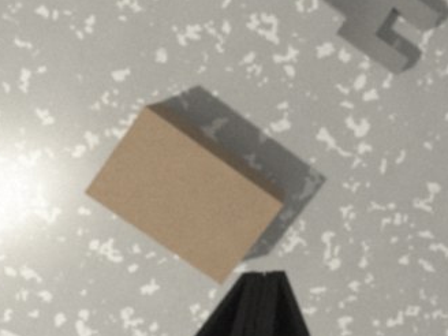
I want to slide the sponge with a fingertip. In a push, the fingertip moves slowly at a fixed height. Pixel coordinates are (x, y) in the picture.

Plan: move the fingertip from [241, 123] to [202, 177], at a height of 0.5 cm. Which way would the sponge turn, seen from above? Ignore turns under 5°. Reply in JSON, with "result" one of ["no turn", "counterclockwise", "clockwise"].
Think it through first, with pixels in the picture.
In the picture, it goes mostly down.
The center of mass is at [190, 192]. Projected to the push's height, it's at [193, 188].
The push's line passes through the center of mass.
Pushing down, through the center of mass, slides it with almost no turn.
Answer: {"result": "no turn"}
